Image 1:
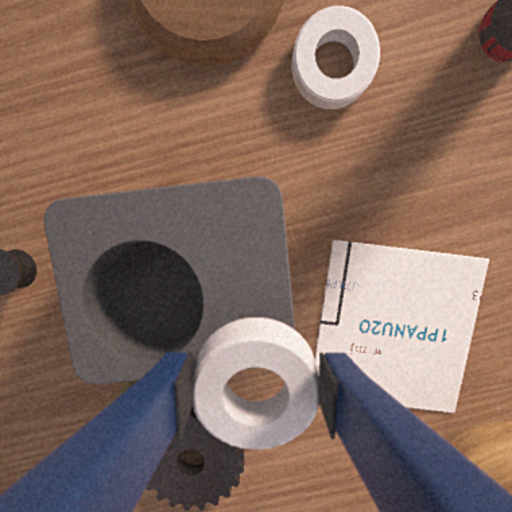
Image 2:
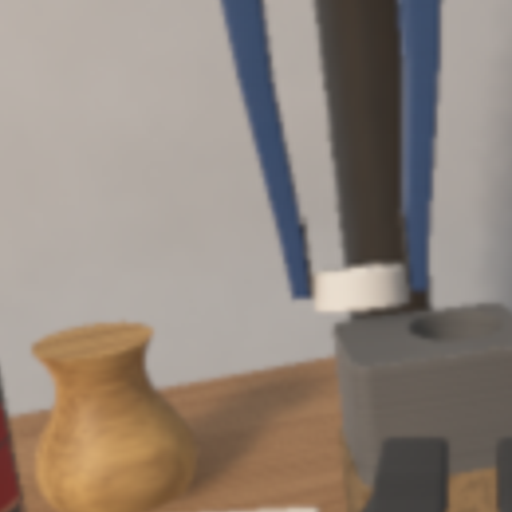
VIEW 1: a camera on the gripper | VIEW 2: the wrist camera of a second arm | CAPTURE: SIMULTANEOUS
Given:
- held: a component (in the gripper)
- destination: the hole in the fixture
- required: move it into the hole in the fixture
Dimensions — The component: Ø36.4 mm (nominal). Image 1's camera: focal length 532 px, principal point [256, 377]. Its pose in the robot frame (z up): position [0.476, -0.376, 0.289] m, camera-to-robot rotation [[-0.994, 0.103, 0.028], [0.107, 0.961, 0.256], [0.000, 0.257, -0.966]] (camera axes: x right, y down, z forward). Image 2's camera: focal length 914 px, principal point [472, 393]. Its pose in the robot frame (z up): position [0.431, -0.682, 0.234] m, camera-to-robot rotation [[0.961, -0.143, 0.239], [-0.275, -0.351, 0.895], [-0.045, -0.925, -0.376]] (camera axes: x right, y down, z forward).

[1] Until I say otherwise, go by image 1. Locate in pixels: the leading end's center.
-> [256, 374]
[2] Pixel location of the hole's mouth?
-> [143, 302]
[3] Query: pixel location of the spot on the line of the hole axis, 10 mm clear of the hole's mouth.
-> [135, 307]
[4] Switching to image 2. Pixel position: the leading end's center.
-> [361, 305]
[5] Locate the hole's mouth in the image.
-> [455, 325]
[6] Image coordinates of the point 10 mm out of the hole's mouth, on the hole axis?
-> [454, 299]
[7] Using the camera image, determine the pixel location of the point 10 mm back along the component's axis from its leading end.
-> [359, 279]
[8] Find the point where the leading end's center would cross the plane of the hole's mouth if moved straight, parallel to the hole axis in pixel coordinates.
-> [363, 317]
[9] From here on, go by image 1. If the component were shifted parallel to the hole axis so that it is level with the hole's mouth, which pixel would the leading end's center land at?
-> [256, 370]
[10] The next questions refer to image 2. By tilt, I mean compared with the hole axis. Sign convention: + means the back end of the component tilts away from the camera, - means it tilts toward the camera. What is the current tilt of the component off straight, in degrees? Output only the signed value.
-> +12.0
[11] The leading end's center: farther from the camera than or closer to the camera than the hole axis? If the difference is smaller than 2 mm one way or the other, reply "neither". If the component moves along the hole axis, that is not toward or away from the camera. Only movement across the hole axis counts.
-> Farther
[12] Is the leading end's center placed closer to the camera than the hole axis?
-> No
